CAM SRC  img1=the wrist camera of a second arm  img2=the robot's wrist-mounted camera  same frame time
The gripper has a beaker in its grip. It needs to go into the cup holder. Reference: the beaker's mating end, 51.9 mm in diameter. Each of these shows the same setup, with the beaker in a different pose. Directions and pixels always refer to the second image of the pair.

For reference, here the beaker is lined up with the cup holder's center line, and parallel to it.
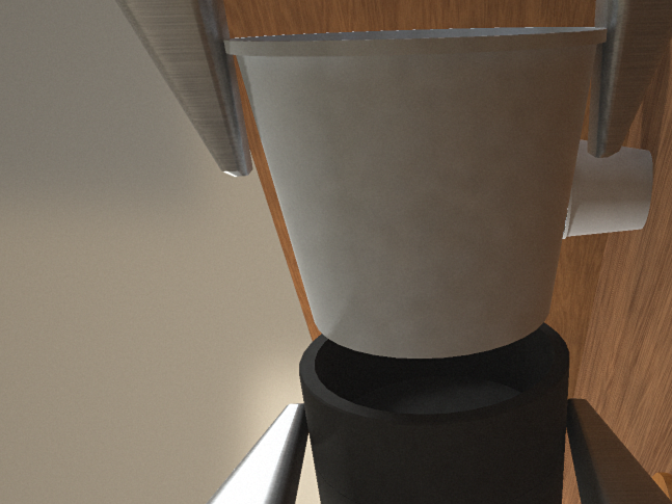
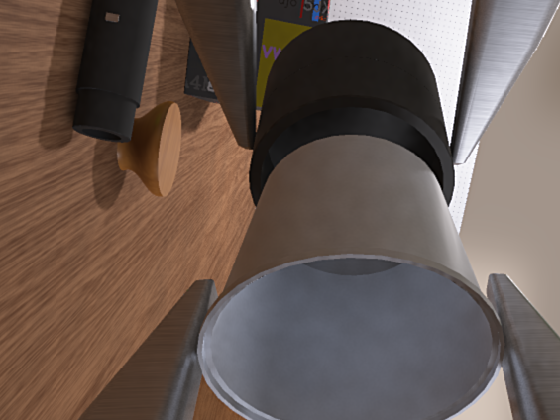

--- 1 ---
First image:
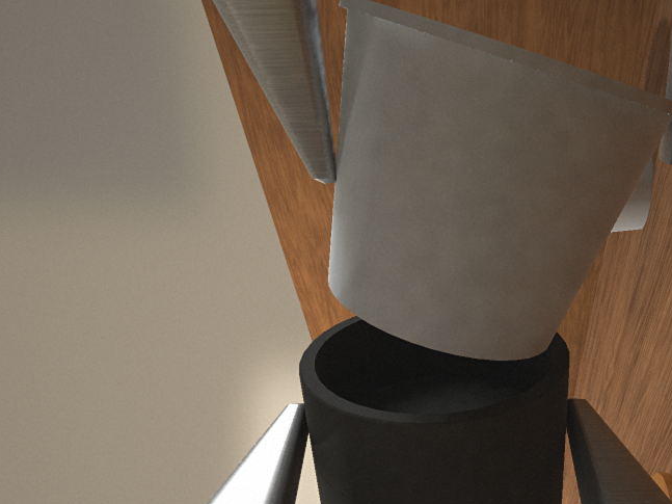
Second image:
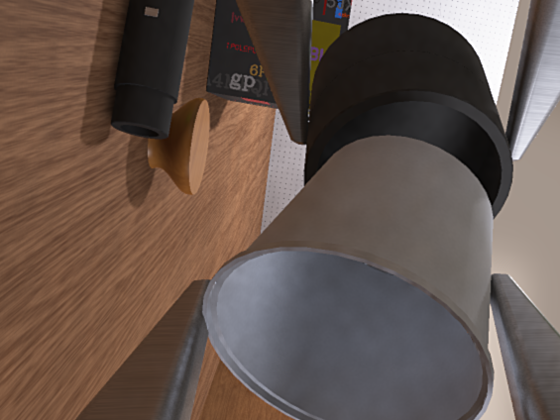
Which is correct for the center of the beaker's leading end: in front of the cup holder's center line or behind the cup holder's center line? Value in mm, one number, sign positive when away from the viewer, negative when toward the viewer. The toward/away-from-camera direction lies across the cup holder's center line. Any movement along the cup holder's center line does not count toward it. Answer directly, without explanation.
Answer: 3

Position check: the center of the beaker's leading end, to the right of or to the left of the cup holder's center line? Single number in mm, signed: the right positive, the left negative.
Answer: -3

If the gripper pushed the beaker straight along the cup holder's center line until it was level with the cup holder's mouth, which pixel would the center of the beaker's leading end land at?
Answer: [400, 192]

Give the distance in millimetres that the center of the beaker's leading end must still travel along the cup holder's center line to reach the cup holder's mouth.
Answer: 10 mm

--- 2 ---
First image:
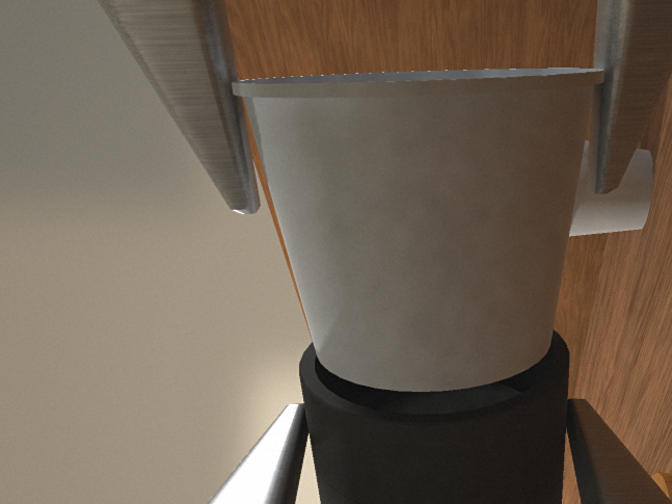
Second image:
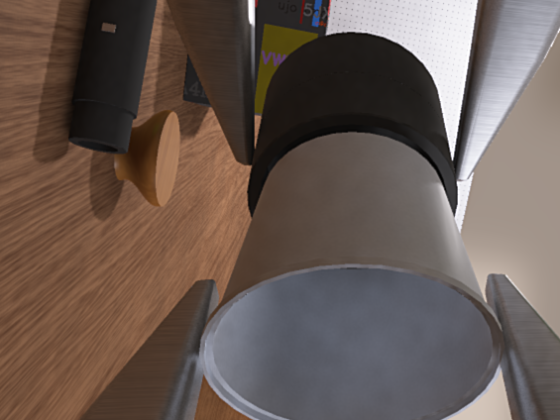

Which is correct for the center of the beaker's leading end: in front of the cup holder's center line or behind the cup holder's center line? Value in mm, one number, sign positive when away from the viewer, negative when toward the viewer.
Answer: -3

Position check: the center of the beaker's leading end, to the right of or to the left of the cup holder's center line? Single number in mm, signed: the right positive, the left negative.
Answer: 0

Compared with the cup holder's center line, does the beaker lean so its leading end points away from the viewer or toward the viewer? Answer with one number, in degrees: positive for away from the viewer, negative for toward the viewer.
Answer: -3

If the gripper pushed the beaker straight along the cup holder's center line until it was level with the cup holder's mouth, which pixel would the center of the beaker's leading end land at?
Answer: [354, 198]

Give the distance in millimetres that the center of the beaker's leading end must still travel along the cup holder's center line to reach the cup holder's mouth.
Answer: 4 mm

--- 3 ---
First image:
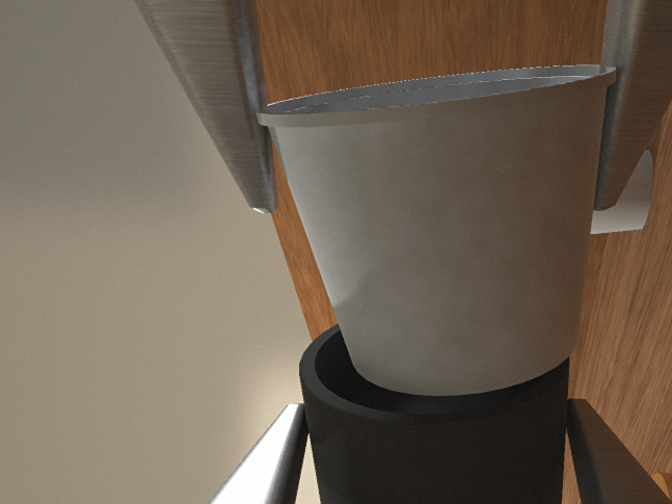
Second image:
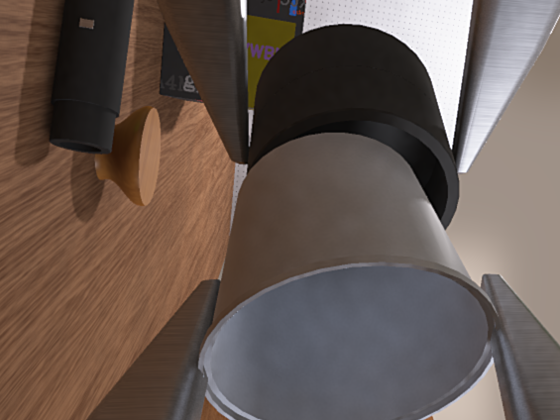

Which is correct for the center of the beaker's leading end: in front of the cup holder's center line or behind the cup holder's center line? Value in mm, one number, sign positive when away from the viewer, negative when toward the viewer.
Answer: 0

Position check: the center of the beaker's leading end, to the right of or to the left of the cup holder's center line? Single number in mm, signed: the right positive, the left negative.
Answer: -7

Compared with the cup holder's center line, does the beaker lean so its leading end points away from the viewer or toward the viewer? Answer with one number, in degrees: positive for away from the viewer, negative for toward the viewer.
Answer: -2

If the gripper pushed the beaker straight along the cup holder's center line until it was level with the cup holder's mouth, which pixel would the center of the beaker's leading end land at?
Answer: [329, 203]

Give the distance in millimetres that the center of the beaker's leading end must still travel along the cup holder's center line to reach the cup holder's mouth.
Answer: 2 mm
